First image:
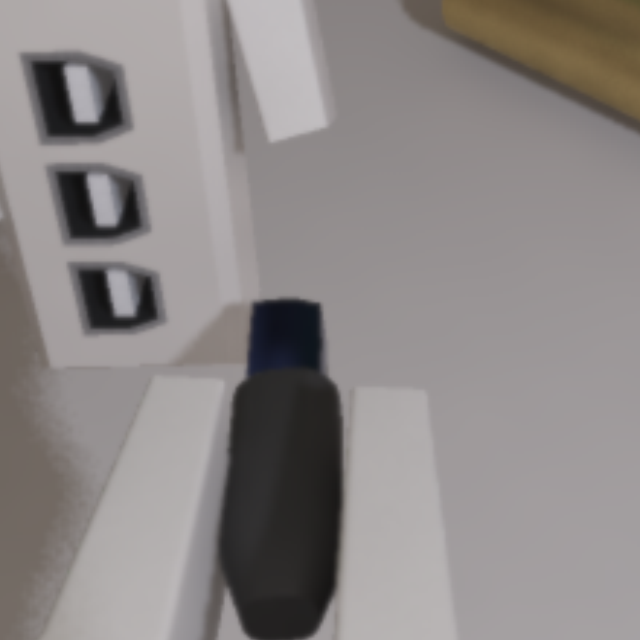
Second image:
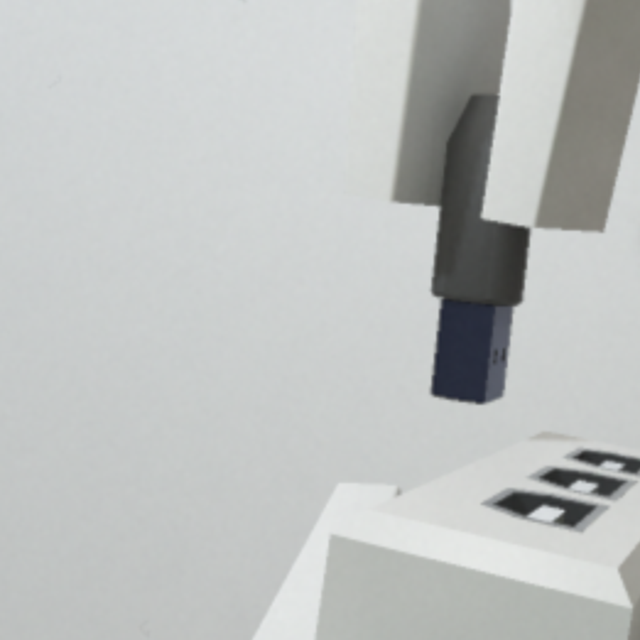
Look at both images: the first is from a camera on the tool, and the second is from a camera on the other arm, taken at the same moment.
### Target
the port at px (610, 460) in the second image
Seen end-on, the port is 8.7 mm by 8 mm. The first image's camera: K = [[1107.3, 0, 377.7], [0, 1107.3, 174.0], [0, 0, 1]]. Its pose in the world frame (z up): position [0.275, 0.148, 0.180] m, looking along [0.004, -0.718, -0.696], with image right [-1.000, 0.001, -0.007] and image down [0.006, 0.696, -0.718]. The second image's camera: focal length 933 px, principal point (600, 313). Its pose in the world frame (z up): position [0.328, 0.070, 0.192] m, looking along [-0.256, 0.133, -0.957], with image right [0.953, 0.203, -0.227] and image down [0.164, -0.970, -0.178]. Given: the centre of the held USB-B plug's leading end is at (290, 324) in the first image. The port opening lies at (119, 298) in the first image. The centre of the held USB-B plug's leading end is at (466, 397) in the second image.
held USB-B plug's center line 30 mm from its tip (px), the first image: (282, 552)
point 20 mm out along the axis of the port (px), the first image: (79, 431)
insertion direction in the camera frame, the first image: [0.00, -0.55, 0.84]
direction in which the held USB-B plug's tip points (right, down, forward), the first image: [-0.04, -0.55, 0.84]
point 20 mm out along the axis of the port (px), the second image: (637, 292)
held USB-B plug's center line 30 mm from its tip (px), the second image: (493, 154)
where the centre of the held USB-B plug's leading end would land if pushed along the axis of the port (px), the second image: (461, 427)
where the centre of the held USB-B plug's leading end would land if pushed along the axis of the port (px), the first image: (293, 302)

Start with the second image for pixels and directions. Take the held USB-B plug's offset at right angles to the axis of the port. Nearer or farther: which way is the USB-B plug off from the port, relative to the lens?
Farther

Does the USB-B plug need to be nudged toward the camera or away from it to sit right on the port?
Toward it

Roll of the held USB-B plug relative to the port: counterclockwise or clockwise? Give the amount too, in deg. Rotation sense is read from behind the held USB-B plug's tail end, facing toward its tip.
counterclockwise, 4°

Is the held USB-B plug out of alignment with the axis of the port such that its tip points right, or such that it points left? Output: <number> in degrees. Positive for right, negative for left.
2

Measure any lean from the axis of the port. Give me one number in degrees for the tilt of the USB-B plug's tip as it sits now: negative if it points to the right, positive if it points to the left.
-2°

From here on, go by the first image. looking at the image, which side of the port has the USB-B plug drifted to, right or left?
right

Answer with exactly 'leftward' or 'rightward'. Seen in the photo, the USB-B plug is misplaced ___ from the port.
rightward

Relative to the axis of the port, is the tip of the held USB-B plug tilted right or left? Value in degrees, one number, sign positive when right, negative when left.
-2

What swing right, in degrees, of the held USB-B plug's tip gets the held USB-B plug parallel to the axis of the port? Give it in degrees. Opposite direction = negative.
2
